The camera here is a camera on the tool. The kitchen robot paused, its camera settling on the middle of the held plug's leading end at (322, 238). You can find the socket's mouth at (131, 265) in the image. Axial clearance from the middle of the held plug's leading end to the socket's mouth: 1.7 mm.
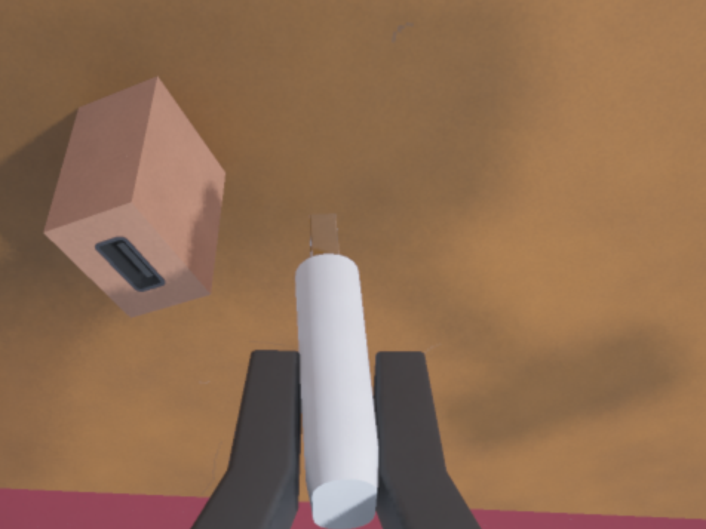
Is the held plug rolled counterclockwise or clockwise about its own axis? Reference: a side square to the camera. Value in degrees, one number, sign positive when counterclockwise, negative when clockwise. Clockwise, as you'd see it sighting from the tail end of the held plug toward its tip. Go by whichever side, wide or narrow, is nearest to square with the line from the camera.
-3
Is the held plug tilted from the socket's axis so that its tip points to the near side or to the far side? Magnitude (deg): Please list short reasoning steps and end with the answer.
If it were straight, the held plug would be seen about 46° from end-on
It's seen about 44° from end-on
Its tail end leans 46 - 44 = 2° to the near side, so its tip points to the far side
Answer: Far side, 2°
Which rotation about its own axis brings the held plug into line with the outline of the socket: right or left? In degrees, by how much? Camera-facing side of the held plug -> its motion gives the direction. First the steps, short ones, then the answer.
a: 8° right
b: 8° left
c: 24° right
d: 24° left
Across its tip, its midline runs from (310, 239) to (335, 238)
Matched to the socket, that would run from (311, 243) to (334, 234)
So it's rolled about 24° right
Answer: d
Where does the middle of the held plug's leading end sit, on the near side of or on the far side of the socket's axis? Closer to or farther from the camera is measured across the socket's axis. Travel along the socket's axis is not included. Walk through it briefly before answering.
Tip at (322, 238), socket at (131, 265)
Gap along the axis ≈ 1.7 mm
Pushed straight in, it lands at (323, 232)
Its miss has a component of 58.9 px to the near side
Scale that way ≈ 3.79 px/mm
Offset = 58.9 / 3.79 = 15.5 mm
Answer: Near side
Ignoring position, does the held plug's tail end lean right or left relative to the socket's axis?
Right
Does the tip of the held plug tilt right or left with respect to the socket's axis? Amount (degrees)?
Left, 4°
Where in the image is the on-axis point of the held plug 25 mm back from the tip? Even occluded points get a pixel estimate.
(331, 349)
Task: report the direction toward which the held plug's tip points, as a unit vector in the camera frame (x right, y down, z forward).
[-0.07, -0.81, 0.58]
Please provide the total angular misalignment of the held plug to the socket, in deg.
5°
